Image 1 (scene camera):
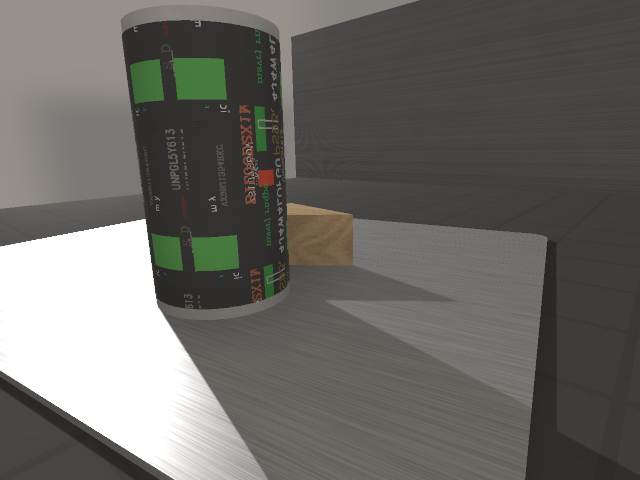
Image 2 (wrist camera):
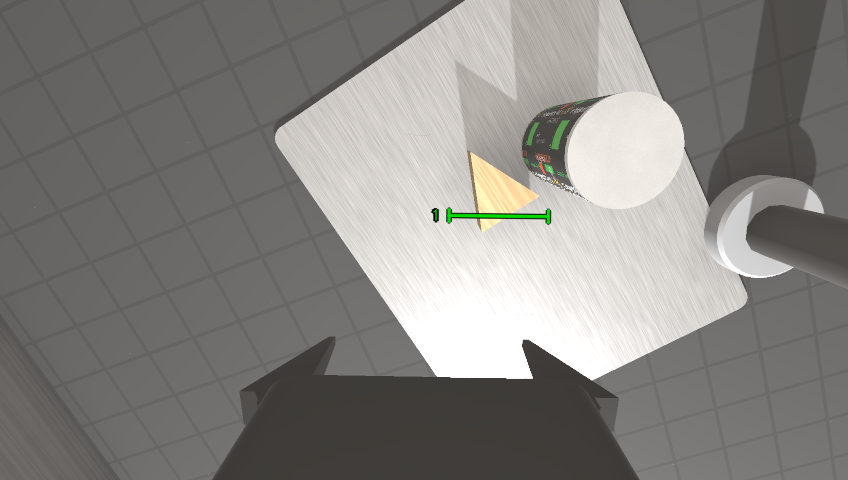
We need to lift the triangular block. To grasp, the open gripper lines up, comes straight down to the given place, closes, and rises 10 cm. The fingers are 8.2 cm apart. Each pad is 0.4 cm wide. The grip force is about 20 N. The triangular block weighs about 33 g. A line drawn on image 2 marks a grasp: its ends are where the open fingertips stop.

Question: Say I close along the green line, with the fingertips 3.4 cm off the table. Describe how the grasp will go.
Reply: The fingers miss it, and close on air.
